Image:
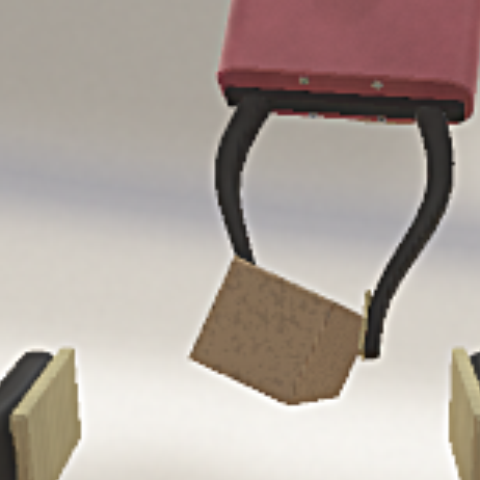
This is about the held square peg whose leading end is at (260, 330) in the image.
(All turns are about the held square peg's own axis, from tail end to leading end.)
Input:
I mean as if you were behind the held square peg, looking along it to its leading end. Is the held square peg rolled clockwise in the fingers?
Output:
no

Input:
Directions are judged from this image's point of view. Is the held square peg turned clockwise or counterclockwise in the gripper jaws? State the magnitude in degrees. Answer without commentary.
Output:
clockwise, 19 degrees
